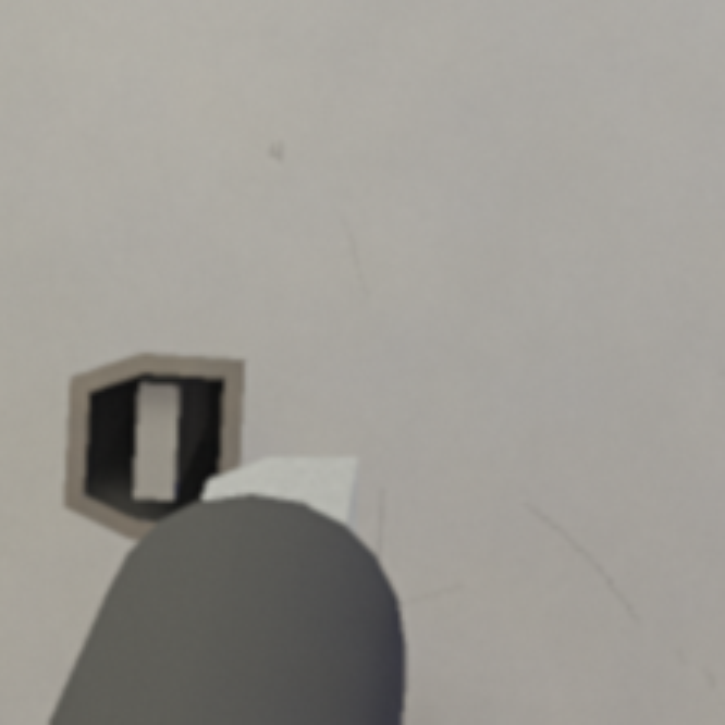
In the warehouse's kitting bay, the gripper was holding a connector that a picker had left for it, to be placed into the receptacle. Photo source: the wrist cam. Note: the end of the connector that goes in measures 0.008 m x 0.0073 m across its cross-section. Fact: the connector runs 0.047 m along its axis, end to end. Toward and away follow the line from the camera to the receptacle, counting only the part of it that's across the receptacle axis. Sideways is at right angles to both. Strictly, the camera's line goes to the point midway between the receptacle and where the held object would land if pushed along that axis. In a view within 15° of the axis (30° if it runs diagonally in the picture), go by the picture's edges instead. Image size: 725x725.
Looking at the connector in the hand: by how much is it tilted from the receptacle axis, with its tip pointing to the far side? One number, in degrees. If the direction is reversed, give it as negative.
1
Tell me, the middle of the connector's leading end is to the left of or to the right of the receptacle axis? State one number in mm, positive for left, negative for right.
-8.0
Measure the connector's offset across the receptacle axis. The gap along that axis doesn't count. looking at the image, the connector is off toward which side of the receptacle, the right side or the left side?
the right side
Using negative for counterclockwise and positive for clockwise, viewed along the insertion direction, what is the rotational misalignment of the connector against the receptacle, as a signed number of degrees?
-3°
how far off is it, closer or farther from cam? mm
closer, 3.5 mm
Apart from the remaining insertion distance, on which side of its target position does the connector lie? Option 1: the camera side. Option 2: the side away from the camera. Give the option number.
1
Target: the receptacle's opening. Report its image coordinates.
x=153, y=447
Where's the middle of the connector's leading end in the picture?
x=283, y=536
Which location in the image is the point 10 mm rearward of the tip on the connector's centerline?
x=259, y=634
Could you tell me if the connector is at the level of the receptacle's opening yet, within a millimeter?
no
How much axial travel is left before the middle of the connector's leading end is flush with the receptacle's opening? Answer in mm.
11.8 mm
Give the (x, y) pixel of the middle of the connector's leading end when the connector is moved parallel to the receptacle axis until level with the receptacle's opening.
x=310, y=444
